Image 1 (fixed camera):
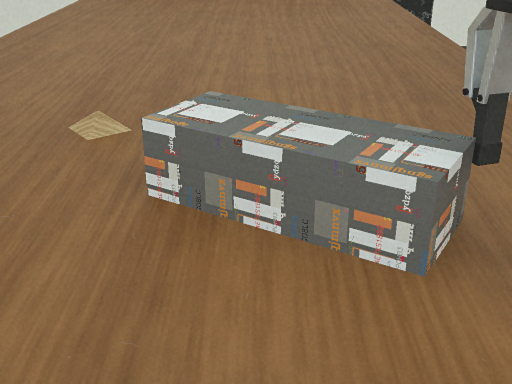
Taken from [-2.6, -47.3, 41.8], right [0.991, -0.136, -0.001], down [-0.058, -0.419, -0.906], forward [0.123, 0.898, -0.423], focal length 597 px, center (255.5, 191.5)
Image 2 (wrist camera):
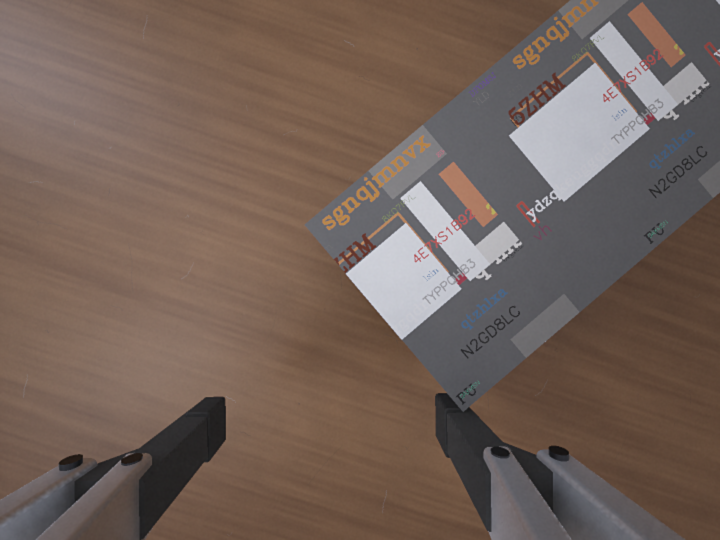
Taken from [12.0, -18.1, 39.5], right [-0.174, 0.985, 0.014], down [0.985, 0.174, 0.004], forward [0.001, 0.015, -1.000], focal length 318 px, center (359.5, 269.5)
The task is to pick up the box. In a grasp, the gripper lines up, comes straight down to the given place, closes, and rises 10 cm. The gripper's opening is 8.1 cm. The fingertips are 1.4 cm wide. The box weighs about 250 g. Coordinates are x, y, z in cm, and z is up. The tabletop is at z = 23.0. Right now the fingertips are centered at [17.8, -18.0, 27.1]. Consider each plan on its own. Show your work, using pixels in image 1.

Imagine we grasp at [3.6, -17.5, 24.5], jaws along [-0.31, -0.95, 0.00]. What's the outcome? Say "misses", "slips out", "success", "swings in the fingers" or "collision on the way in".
Open fingertips: [283, 279] and [300, 210]
Their height above the table: 1.5 cm
Way in: a finger hits the box at [291, 141].
Answer: collision on the way in

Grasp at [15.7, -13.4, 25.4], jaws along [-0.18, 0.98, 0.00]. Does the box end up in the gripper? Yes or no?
Open fingertips: [426, 163] and [501, 212]
Their height above the table: 2.4 cm
Way in: clear.
The fingers overlap it by 3.5 cm from their tips.
They meet a corner or a slope.
That's too steep for friction to hold.
Answer: No
